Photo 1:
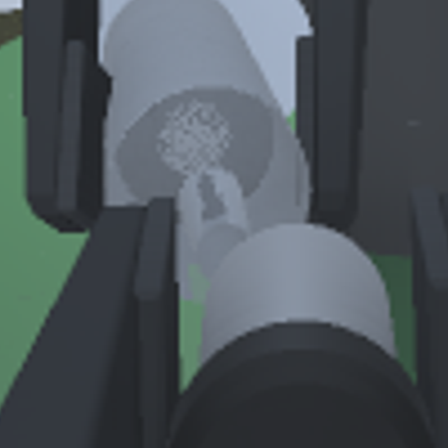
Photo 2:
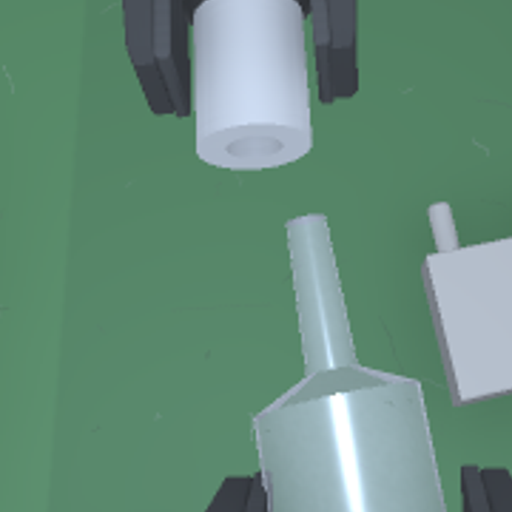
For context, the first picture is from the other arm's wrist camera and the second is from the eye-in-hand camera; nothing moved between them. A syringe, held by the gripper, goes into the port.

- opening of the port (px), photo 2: (254, 147)
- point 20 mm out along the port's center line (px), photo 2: (262, 318)
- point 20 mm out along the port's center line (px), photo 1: (293, 209)
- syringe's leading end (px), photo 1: (224, 253)
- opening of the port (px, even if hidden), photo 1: (296, 317)
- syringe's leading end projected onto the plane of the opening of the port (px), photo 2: (300, 140)
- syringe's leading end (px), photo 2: (305, 220)
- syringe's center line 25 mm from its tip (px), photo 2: (346, 454)
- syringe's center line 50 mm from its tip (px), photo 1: (190, 123)
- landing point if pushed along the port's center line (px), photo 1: (221, 309)
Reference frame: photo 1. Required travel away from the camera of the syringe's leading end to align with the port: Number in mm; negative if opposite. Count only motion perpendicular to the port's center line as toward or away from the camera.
1
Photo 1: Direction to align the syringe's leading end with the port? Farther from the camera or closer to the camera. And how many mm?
farther, 1 mm
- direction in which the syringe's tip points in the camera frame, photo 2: [-0.21, -0.91, 0.37]
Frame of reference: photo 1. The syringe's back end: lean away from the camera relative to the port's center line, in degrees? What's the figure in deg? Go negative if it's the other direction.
8
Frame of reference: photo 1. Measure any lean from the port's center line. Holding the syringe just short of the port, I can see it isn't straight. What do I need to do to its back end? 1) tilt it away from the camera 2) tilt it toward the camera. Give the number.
2
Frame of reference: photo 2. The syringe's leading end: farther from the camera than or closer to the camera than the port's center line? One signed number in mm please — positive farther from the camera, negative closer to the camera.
-1
